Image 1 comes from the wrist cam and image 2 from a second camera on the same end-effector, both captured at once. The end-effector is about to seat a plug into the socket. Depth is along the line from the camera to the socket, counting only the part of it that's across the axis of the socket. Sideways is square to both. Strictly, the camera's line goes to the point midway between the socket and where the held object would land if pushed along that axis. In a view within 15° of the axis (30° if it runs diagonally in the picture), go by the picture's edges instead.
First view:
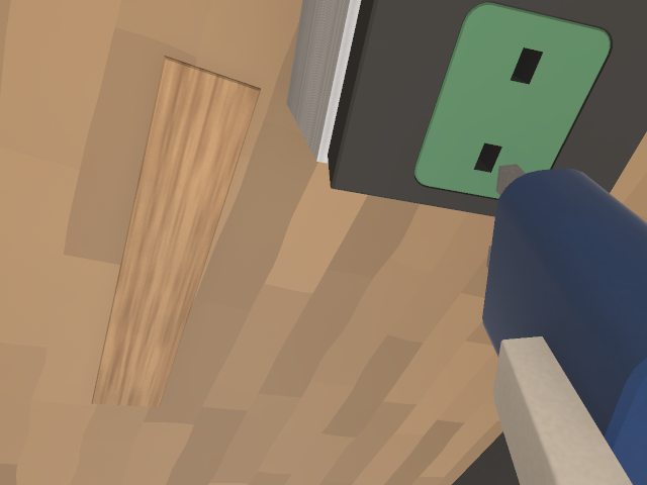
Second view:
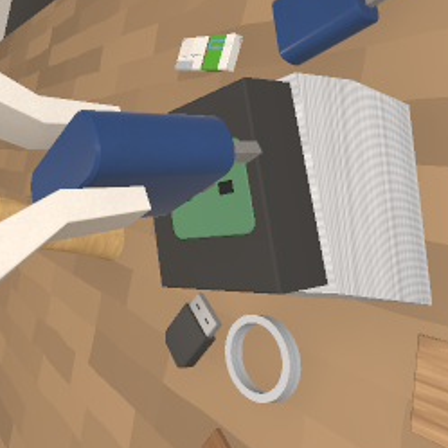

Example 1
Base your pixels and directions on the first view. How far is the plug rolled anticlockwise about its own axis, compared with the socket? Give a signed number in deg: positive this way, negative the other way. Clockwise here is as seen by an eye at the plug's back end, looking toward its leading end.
17

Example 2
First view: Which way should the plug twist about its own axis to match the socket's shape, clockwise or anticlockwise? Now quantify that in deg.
17° clockwise

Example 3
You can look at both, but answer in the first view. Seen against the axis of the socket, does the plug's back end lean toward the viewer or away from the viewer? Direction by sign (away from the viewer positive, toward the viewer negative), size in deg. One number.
0

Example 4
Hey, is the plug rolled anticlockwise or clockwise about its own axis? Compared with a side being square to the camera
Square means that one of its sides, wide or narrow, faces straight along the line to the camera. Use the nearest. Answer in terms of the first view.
Clockwise

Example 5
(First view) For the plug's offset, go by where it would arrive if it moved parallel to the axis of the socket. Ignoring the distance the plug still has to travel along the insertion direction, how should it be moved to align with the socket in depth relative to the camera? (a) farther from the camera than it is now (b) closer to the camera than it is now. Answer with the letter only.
b

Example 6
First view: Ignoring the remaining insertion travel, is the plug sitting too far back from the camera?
Yes.

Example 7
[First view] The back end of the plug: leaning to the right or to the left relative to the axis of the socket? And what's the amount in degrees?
0°
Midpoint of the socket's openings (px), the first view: [506, 114]
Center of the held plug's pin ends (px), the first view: [499, 217]
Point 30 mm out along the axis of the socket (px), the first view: [568, 164]
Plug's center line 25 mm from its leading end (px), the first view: [543, 278]
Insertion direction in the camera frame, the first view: [-0.03, -0.54, 0.84]
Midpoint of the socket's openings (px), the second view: [204, 191]
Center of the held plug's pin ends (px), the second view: [230, 168]
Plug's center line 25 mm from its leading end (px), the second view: [170, 169]
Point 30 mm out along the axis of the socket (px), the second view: [139, 194]
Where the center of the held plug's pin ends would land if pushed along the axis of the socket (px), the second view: [248, 168]
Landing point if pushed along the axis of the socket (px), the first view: [488, 201]

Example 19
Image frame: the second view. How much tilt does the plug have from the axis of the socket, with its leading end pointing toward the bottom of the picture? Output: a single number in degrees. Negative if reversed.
0
